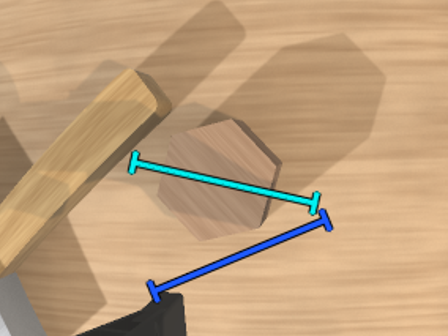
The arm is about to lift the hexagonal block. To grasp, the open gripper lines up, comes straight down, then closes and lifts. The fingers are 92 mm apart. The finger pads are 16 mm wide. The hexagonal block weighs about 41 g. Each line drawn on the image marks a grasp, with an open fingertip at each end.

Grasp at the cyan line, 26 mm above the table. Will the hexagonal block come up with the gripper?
Yes
